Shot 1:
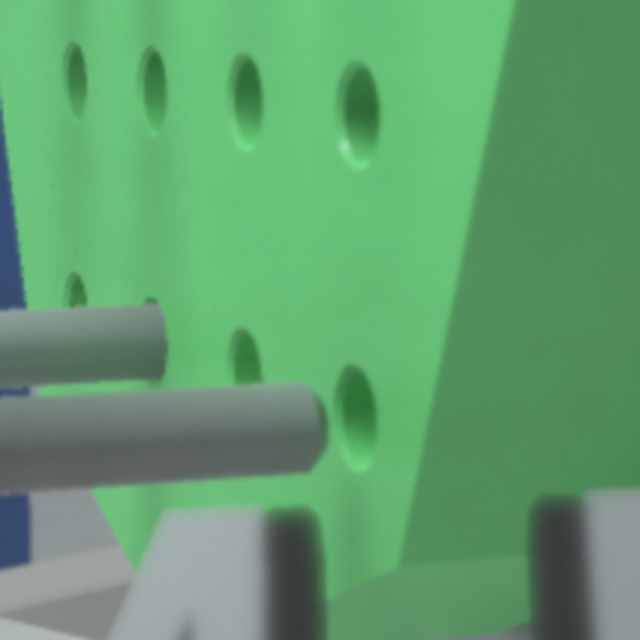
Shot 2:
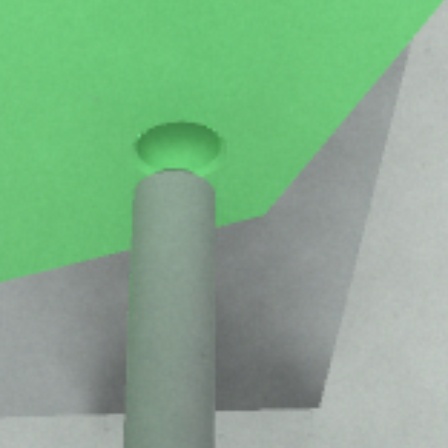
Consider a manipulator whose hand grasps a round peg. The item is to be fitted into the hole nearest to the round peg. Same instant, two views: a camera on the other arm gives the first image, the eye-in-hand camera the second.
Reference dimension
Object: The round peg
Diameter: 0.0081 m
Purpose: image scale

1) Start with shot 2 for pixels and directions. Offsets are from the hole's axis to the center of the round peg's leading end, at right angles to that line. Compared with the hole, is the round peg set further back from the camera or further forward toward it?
Further back
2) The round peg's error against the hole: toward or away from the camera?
Away
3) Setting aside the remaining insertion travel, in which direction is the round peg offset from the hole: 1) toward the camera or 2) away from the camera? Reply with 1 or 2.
2
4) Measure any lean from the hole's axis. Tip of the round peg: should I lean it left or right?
Left.
